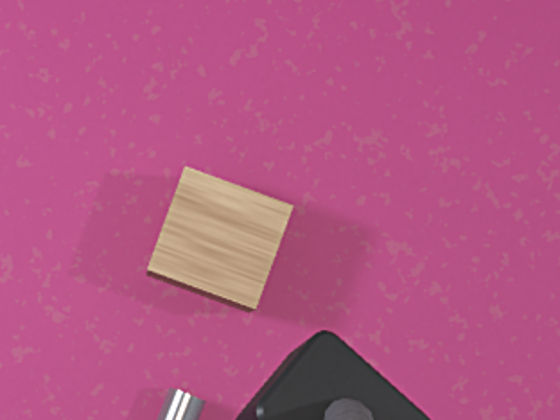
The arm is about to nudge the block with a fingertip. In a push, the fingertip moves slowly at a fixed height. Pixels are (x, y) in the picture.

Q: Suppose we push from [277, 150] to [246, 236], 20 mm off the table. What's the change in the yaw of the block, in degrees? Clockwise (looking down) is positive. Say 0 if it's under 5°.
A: 26
